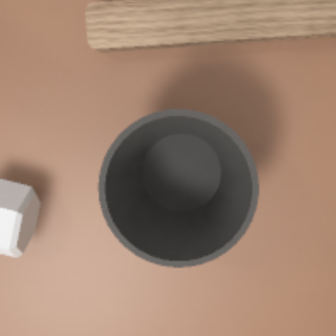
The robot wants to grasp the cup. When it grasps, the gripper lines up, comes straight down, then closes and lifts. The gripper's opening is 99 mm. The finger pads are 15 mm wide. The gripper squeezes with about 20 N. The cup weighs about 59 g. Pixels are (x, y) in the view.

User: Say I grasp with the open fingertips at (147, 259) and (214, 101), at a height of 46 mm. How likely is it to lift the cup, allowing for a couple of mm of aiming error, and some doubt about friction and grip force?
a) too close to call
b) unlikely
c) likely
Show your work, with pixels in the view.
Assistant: Way in: clear.
The fingers overlap it by 25 mm from their tips.
Width at the pads: 79 mm
Once gripped, the pads press on it about 10° from head-on.
Weight: about 59 g
Center of mass: (180, 179), 0 mm horizontally from the middle of where it's gripped
The pads can hold that.
Answer: c
